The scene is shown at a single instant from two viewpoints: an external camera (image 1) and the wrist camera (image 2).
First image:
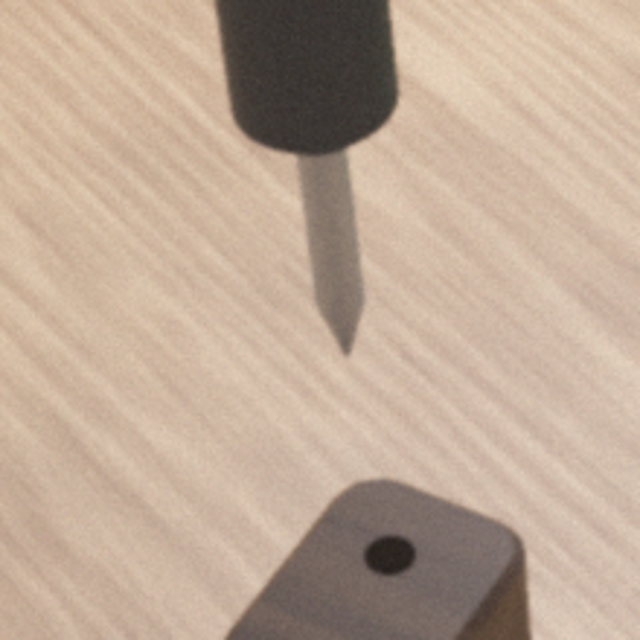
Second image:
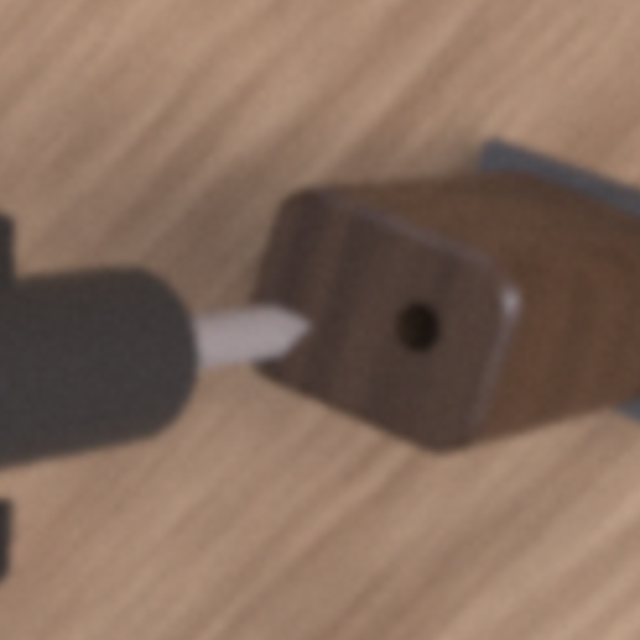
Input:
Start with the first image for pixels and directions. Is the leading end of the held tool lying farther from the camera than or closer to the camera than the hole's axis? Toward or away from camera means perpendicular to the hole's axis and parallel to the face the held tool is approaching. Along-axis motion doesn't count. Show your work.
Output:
The first image: tip at (347, 353), hole at (389, 555)
The second image: tip at (306, 325), hole at (418, 327)
Let g be the gap along the axis, d the offset away from the first image's camera, and s the offset to the right in the first image
s ≈ -1.4 mm
In the first image it looks 13.9 mm out along the axis: 0.66 g + 0.75 d = 13.9
In the second image it looks 7.5 mm out along the axis: 0.46 g - 0.89 d - 0.08 s = 7.5
Solving: g = 19.2 mm, d = 1.6 mm
Answer: Farther
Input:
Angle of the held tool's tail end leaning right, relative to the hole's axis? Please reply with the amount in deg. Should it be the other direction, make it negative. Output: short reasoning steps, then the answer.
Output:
Tip at (347, 353)
30 mm back along its center line: (304, 20)
If it were straight, that would be at (309, 19)
The difference has a component of 4.3 px left
At about 15.82 px/mm, that's 4.3 / 15.82 = 0.3 mm
Its tail end leans asin(0.3 / 30) = 1° that way, so its tip points right
Answer: -1
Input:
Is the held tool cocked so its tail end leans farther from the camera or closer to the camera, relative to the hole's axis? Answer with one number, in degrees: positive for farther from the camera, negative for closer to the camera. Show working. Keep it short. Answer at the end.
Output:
If it were straight, the held tool would be seen about 45° from end-on
It's seen about 45° from end-on
Its tail end leans 45 - 45 = 0°
Answer: 0
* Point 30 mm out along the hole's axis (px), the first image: (357, 254)
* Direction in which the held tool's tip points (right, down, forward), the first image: [0.09, 0.77, 0.63]
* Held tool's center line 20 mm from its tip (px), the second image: (152, 349)
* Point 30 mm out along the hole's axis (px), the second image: (214, 366)
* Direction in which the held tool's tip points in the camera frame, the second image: [0.41, 0.02, 0.91]
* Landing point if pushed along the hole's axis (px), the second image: (430, 303)
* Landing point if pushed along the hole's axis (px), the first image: (368, 541)
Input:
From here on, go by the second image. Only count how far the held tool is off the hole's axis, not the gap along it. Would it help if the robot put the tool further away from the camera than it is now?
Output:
Yes
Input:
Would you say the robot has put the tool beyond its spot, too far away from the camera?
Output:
No
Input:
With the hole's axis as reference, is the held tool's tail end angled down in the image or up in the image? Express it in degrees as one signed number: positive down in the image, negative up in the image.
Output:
-1
